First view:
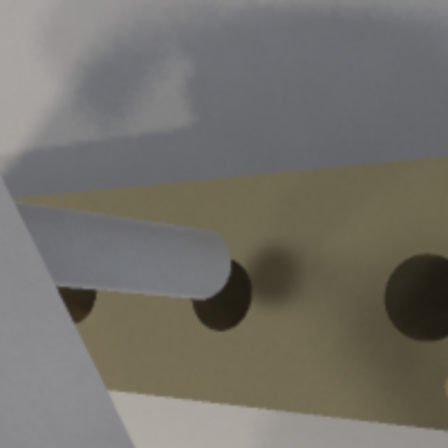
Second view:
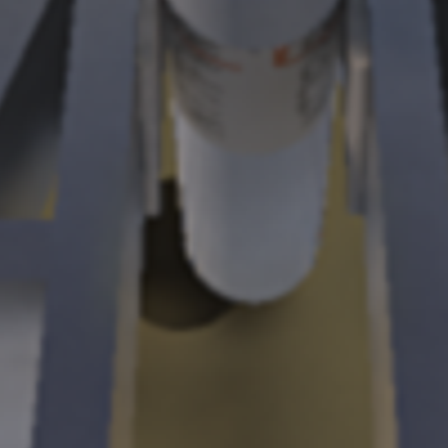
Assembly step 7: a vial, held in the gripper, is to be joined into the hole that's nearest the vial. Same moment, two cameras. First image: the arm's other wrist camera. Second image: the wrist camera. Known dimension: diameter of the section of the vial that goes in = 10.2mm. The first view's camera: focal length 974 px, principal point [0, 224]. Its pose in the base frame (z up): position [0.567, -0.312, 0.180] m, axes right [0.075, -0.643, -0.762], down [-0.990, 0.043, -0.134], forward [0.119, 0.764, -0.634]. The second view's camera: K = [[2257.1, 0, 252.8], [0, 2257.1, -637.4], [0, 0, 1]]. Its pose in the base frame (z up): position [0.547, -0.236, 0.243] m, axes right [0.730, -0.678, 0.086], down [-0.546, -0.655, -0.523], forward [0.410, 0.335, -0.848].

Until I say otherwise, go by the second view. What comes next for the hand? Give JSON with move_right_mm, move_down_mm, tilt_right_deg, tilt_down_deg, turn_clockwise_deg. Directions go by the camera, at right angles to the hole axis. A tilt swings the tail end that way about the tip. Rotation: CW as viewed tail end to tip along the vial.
{"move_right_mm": -5.0, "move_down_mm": 0.1, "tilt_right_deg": 5, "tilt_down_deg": 4, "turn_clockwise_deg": 0}
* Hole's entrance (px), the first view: [221, 294]
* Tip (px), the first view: [207, 264]
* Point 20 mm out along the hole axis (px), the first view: [133, 281]
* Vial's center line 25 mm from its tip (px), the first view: [73, 248]
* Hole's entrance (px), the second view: [180, 252]
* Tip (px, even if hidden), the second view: [253, 232]
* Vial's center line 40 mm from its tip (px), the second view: [253, 59]
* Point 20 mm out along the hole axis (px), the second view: [197, 198]
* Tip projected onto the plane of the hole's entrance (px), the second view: [244, 252]
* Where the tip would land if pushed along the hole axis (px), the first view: [240, 270]
